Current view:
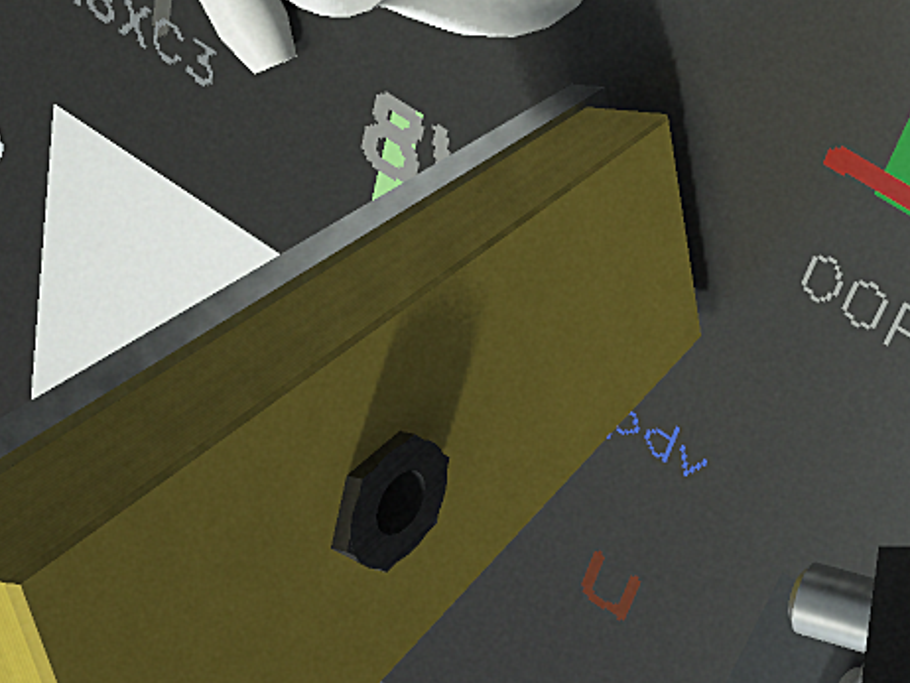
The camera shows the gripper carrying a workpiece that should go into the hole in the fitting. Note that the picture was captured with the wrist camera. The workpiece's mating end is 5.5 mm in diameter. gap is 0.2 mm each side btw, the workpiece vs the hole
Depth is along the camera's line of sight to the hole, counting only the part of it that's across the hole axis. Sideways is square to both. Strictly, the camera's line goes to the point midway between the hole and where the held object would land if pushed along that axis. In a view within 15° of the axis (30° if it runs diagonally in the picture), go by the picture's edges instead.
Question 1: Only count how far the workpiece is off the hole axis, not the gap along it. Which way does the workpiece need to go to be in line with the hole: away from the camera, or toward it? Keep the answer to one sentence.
It needs to go toward the camera.

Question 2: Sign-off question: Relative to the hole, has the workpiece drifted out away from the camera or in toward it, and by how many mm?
Out away from the camera, 1.3 mm

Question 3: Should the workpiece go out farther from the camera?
No
